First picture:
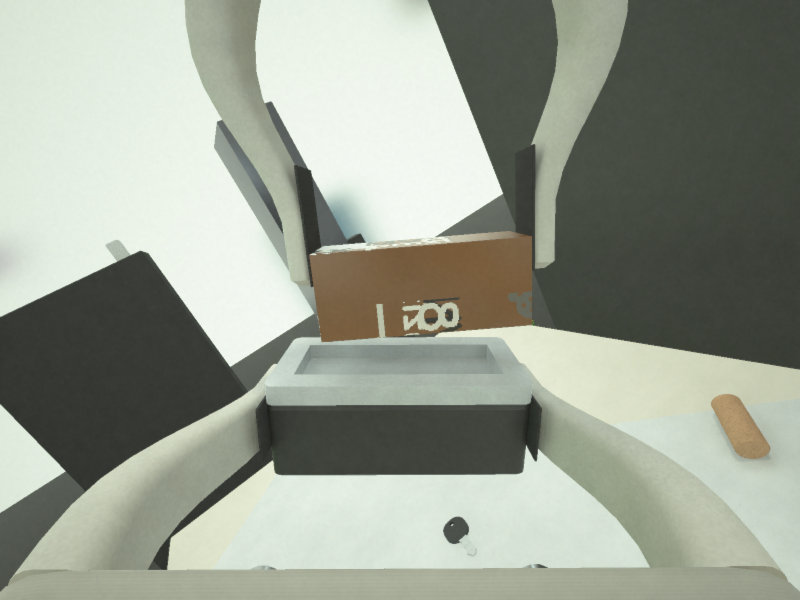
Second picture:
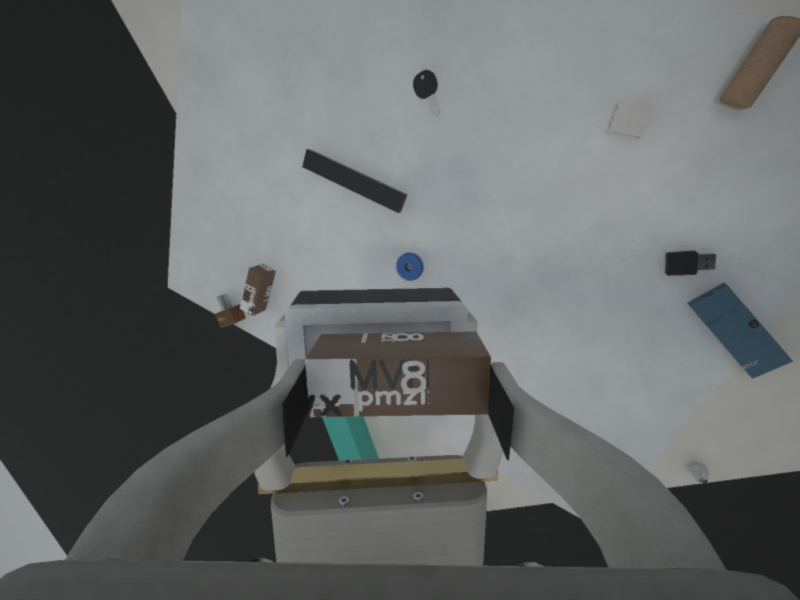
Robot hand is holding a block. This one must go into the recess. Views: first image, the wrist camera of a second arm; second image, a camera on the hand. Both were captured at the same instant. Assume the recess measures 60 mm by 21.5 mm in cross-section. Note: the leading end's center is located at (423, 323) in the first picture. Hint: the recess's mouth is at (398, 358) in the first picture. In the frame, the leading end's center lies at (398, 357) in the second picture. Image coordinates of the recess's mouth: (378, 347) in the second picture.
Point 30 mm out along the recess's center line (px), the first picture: (398, 263)
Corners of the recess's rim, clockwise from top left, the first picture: (310, 345), (487, 344), (503, 373), (293, 374)
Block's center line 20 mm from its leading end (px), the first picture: (419, 258)
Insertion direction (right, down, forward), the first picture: [0.00, 0.96, 0.28]
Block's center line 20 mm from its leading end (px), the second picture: (398, 381)
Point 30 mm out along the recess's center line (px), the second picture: (380, 382)
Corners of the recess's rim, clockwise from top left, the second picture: (302, 324), (451, 321), (449, 368), (306, 373)
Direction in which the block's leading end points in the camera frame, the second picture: [0.00, -0.25, 0.97]
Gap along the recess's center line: 11 mm
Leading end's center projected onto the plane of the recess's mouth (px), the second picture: (396, 346)
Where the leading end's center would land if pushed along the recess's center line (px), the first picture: (423, 357)
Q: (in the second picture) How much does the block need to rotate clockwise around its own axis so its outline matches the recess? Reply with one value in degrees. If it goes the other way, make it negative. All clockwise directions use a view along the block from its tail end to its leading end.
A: 1
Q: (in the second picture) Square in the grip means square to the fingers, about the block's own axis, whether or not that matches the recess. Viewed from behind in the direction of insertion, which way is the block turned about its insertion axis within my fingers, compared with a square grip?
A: Anticlockwise
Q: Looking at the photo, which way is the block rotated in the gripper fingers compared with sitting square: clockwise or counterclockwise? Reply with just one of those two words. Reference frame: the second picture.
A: counterclockwise
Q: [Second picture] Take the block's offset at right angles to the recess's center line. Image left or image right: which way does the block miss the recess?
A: Image right
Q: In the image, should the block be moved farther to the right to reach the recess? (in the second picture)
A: No
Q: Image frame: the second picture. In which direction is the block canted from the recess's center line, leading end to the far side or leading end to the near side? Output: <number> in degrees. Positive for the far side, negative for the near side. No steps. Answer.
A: 2
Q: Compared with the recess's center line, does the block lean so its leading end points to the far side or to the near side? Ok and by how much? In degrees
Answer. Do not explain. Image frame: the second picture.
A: Far side, 2 degrees
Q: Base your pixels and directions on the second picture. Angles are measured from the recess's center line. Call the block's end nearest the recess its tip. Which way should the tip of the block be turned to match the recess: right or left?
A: Left
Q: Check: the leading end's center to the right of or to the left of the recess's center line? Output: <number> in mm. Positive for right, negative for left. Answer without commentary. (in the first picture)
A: 8
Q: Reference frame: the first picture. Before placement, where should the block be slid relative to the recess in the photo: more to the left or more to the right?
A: It should be slid more to the left.
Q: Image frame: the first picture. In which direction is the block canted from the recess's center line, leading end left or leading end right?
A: Right
